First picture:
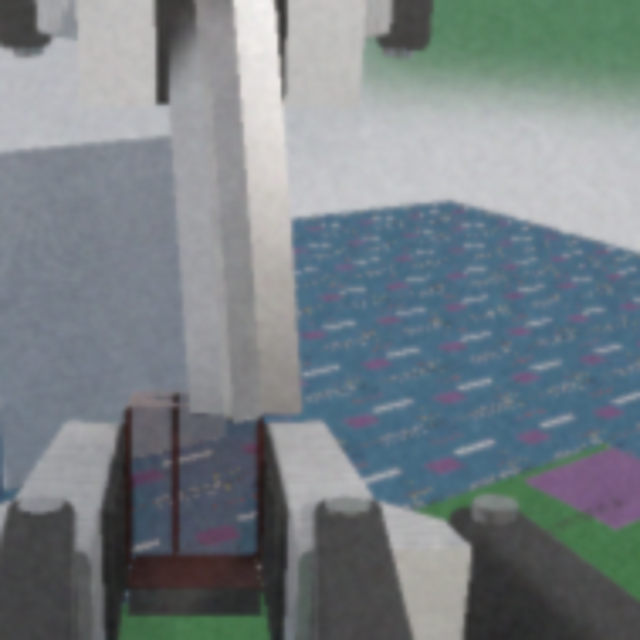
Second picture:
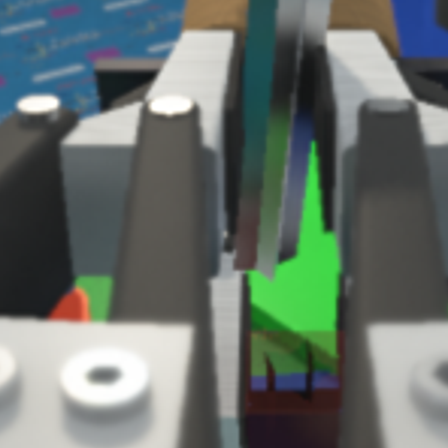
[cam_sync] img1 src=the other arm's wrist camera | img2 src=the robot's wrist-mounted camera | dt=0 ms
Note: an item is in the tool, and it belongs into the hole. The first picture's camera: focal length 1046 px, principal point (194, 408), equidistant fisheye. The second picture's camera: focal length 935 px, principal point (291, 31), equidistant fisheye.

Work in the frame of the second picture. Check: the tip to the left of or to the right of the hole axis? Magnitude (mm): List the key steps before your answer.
Tip at (262, 256), hole at (296, 369)
Gap along the axis ≈ 1.2 mm
Pushed straight in, it lands at (262, 260)
Its miss has a component of 33.7 px to the left
Scale that way ≈ 5.68 px/mm
Offset = 33.7 / 5.68 = 5.9 mm
So: Left, 5.9 mm
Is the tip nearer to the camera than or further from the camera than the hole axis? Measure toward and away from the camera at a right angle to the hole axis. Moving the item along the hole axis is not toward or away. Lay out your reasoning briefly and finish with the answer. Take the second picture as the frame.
The second picture: tip at (262, 256), hole at (296, 369)
The first picture: tip at (250, 412), hole at (194, 398)
Let g be the gap along the axis, d the offset away from the second picture's camera, and s the offset to the right in the second picture
s ≈ -5.9 mm
In the second picture it looks 20.8 mm out along the axis: 0.48 g + 0.88 d + 0.03 s = 20.8
In the first picture it looks -1.6 mm out along the axis: 0.99 g - 0.12 d = -1.6
Solving: g = 1.2 mm, d = 23.2 mm
So: Further
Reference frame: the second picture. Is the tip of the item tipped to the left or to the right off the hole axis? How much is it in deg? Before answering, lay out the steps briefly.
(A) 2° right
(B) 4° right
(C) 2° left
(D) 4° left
Tip at (262, 256)
50 mm back along its center line: (280, 49)
If it were straight, that would be at (256, 56)
The difference has a component of 23.9 px to the right
At about 6.89 px/mm, that's 23.9 / 6.89 = 3.5 mm
Its rear end leans asin(3.5 / 50) = 4° that way, so its tip points to the left
So: D
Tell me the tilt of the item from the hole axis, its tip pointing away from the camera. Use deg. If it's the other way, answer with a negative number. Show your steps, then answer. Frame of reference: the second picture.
Tip at (262, 256)
50 mm back along its center line: (280, 49)
If it were straight, that would be at (256, 56)
The difference has a component of 7.5 px further from the camera
At about 4.59 px/mm, that's 7.5 / 4.59 = 1.6 mm
Its rear end leans asin(1.6 / 50) = 2° that way, so its tip points nearer to the camera
So: -2
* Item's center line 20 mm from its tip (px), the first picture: (238, 225)
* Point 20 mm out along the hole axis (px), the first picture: (194, 242)
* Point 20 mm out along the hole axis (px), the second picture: (298, 308)
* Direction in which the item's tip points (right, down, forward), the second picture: [-0.08, 0.78, 0.63]
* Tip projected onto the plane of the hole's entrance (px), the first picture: (250, 423)
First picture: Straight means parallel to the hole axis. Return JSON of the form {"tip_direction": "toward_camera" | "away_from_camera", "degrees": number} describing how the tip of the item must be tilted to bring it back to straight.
{"tip_direction": "toward_camera", "degrees": 2}
